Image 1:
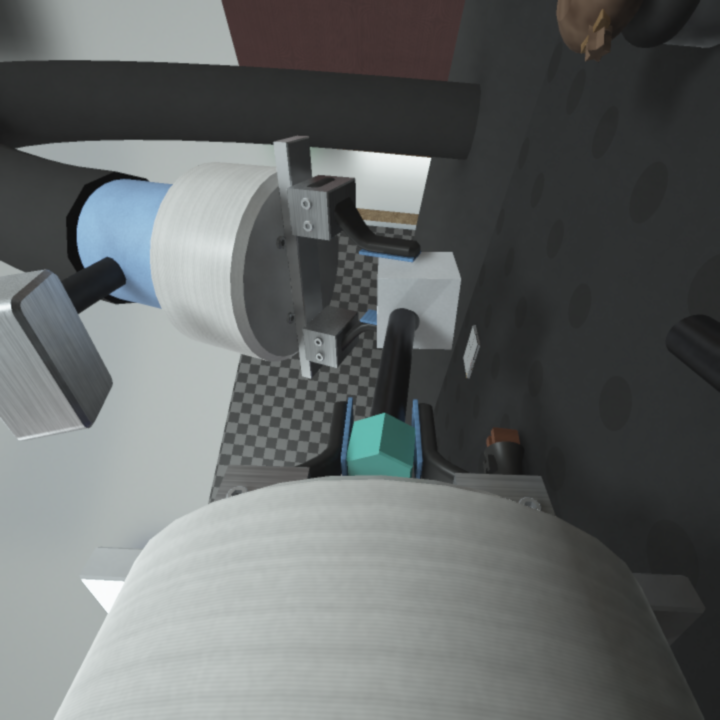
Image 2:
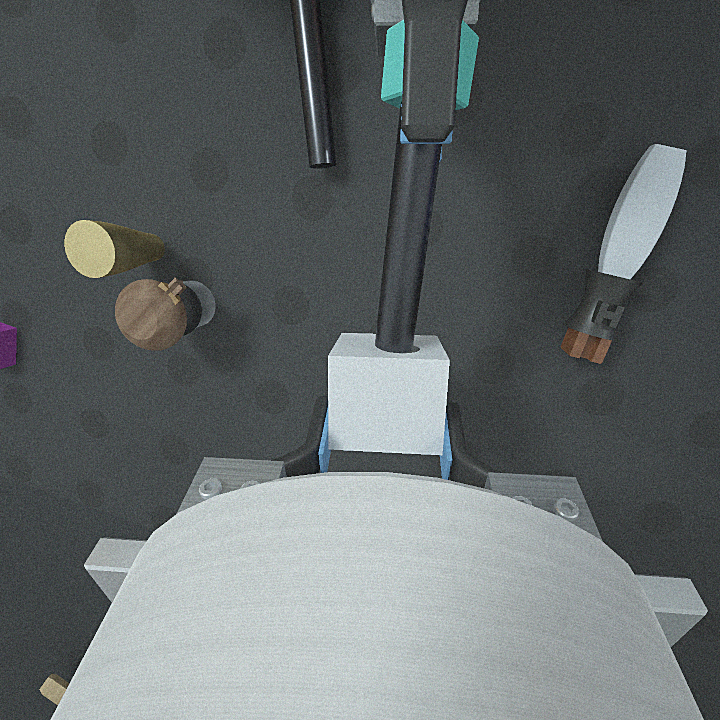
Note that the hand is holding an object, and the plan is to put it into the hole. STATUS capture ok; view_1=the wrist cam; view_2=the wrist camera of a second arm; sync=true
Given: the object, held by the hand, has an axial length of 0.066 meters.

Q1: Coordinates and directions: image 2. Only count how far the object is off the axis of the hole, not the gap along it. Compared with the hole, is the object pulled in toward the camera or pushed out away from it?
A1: Pulled in
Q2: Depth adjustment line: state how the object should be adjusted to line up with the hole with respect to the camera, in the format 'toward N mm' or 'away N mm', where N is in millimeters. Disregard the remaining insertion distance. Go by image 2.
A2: away 1.2 mm
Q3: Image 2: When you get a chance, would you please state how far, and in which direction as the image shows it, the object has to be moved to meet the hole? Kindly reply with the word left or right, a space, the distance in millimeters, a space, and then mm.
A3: right 1.5 mm
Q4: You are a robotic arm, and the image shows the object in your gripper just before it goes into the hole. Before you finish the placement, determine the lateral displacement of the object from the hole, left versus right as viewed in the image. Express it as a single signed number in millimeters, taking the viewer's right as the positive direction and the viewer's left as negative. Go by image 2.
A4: -1.5 mm
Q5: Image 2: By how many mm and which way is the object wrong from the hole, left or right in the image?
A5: 1.5 mm left
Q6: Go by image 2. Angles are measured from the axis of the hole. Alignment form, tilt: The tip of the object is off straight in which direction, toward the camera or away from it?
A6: The tip is off straight by 6.0° away from the camera.
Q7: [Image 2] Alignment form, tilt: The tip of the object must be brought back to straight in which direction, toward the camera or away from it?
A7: The tip must be brought back 6.0° toward the camera.
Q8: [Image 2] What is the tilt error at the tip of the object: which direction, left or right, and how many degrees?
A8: Left, 4.6°
